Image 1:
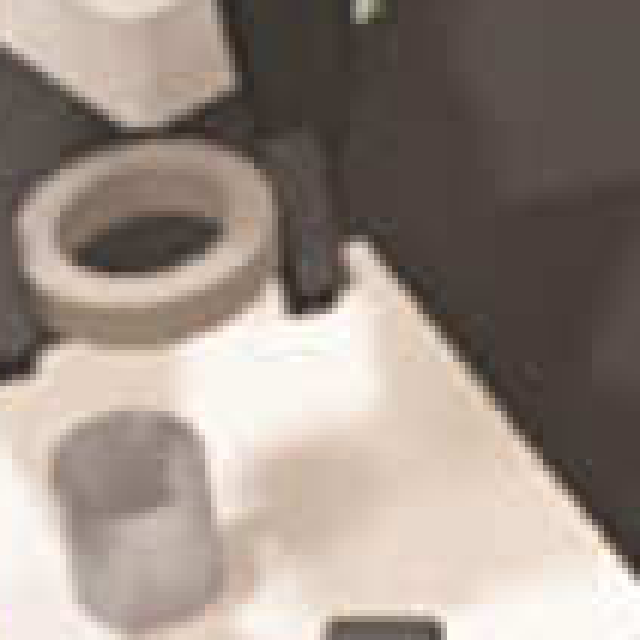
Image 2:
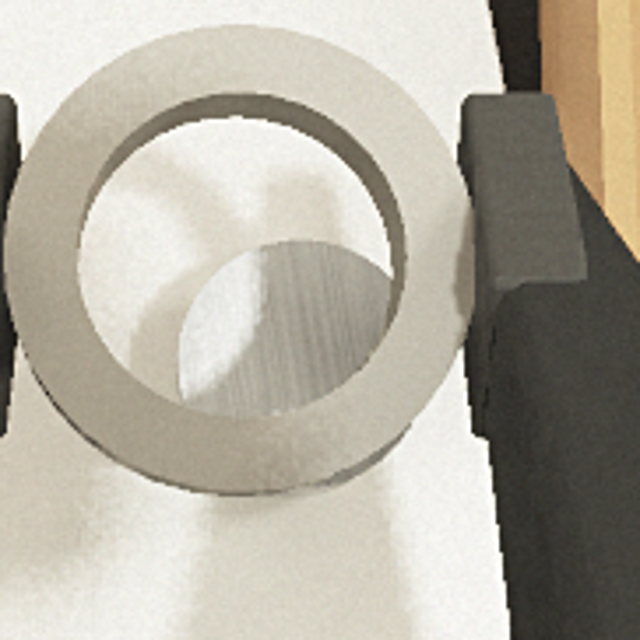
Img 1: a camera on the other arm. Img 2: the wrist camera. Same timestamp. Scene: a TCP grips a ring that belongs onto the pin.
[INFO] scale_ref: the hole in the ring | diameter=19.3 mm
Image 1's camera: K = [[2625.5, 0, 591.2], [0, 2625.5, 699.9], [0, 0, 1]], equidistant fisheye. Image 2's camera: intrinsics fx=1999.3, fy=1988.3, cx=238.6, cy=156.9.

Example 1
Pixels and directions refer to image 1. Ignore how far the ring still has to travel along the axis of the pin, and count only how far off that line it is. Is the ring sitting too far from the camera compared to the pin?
No

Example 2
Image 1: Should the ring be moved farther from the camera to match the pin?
Yes

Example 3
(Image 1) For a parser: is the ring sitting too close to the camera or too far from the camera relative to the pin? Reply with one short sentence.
It is too close to the camera.

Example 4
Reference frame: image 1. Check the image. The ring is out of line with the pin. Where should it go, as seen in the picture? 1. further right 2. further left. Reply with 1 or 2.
2

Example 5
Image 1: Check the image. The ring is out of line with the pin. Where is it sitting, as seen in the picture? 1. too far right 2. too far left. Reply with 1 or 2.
1
